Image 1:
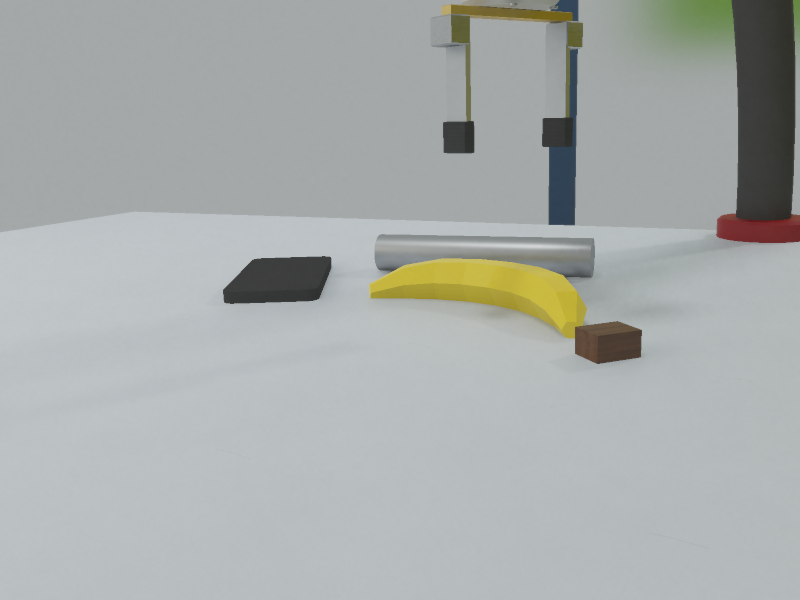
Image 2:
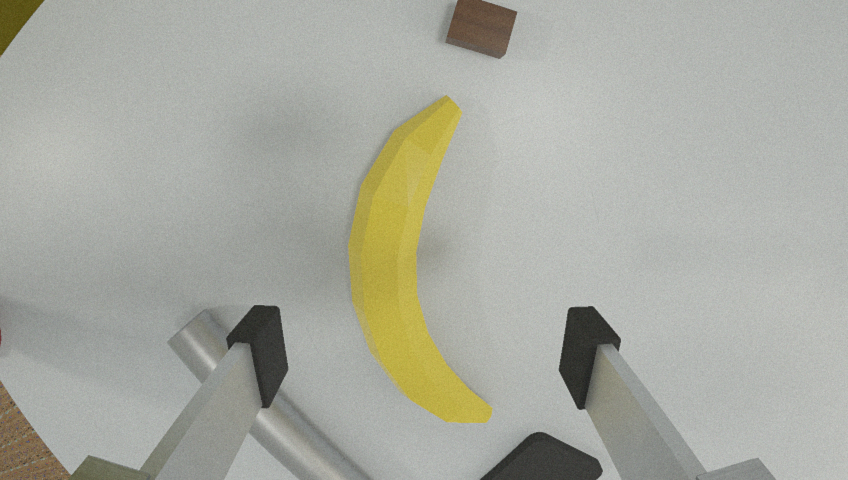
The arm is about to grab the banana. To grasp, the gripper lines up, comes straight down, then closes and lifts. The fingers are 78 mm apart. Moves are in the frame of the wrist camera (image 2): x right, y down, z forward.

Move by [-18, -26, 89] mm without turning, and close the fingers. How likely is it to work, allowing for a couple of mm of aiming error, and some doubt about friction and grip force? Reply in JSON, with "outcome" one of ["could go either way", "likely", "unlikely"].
{"outcome": "could go either way"}

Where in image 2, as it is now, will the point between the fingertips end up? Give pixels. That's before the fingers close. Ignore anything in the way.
[386, 244]
